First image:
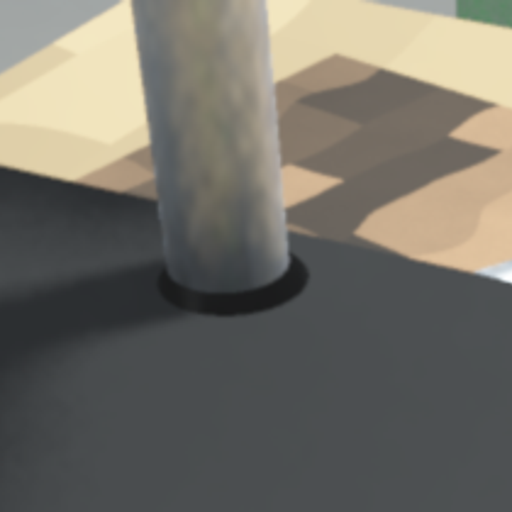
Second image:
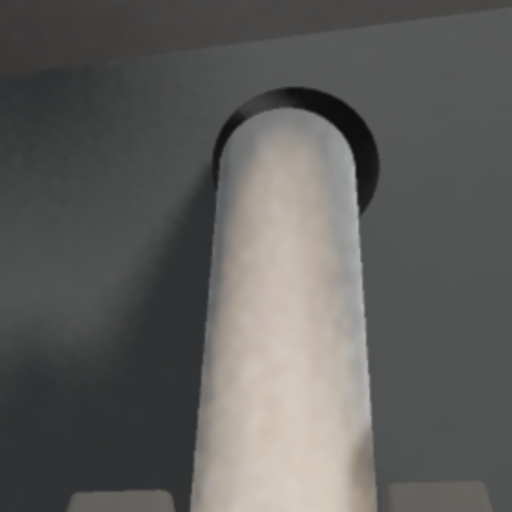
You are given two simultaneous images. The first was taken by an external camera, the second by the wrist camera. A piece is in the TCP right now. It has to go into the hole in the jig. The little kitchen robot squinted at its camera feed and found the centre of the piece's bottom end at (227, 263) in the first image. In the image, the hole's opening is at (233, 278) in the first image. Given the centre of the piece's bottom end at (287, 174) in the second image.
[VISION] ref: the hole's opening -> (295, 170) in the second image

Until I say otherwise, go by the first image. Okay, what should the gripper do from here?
It's lined up and straight, so guide it straight in.
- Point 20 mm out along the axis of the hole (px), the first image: (216, 125)
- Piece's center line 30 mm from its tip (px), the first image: (201, 23)
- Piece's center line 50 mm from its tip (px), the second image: (284, 453)
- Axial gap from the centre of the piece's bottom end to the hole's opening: 1.7 mm
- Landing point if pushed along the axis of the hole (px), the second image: (287, 167)
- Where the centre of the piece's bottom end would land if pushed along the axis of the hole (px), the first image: (229, 275)
